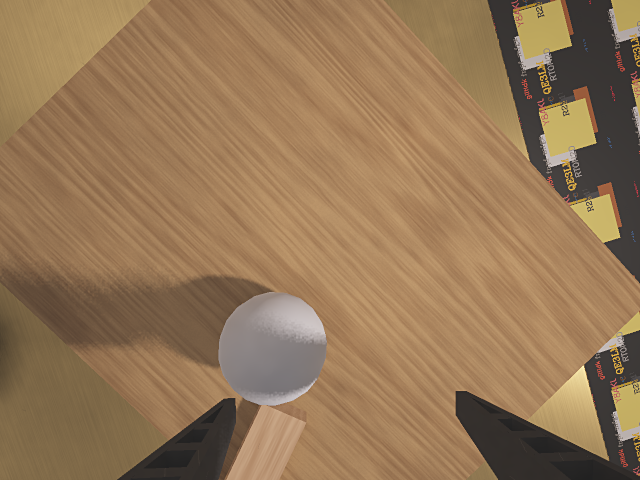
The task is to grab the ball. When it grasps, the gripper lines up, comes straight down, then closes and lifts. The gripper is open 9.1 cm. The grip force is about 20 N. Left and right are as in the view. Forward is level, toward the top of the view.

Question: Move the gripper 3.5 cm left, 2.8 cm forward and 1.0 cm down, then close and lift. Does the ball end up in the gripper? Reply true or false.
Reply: false
